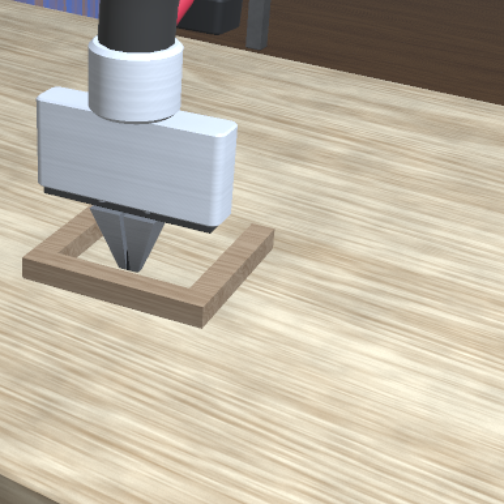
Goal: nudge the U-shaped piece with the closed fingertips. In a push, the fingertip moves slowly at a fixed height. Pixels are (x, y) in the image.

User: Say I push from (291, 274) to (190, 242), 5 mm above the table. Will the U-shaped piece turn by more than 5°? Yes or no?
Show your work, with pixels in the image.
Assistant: In the image, it goes mostly left.
The center of mass is at (141, 261).
The push's line passes above the center of mass.
Pushing left, above the center of mass, turns it counterclockwise.
Answer: Yes
